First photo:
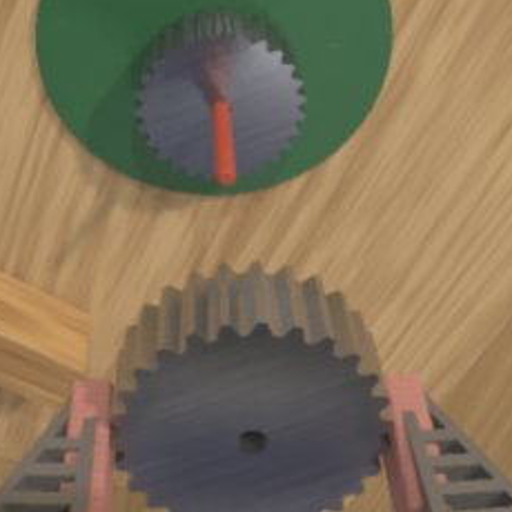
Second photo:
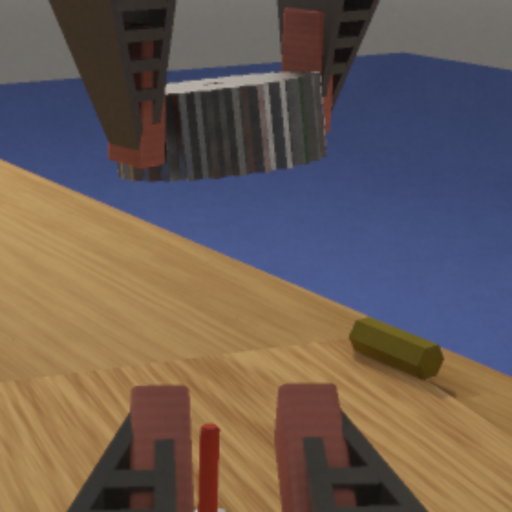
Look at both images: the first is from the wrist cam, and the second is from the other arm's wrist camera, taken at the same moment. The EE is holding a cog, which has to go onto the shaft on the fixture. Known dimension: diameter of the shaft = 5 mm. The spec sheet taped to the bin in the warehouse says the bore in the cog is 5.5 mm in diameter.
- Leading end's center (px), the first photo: [247, 374]
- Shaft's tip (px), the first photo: [225, 178]
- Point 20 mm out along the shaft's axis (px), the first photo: [229, 226]
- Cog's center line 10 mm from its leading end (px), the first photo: [249, 408]
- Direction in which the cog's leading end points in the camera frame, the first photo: [0.01, -0.52, 0.85]
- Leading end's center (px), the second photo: [222, 164]
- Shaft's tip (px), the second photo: [210, 426]
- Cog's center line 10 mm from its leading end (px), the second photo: [218, 122]
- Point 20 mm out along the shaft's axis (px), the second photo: [212, 351]
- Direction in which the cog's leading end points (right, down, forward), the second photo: [0.11, 0.98, 0.19]
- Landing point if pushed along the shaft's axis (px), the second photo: [214, 424]
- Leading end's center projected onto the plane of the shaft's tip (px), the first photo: [232, 179]
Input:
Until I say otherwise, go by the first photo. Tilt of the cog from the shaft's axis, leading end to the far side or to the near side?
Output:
Far side
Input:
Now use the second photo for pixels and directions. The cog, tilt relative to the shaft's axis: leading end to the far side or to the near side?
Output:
Near side
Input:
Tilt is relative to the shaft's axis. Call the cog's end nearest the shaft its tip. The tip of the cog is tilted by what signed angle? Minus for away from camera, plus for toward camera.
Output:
+6°
